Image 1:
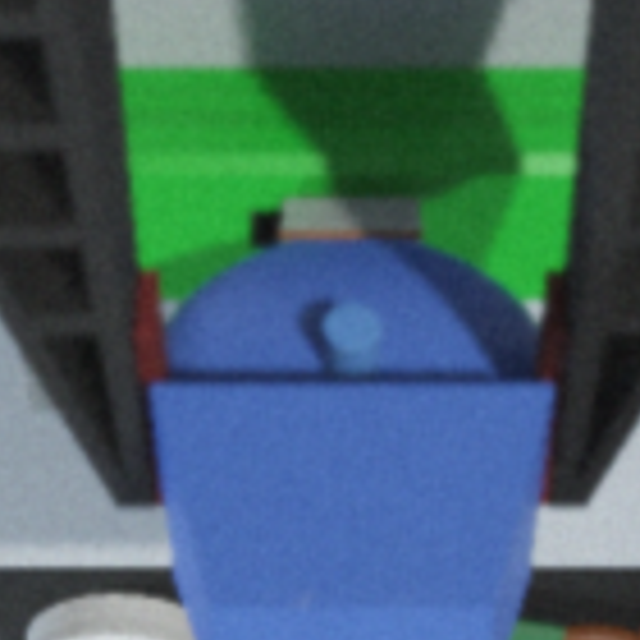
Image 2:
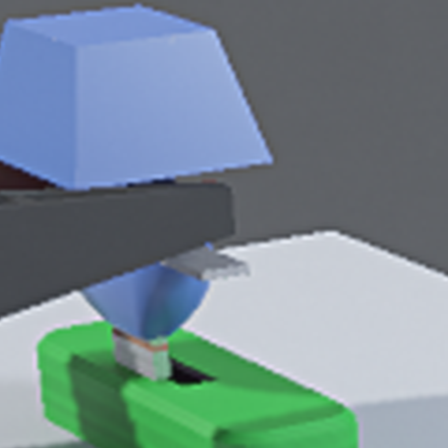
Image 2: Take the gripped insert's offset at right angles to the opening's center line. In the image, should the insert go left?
No
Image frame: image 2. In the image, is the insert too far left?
Yes
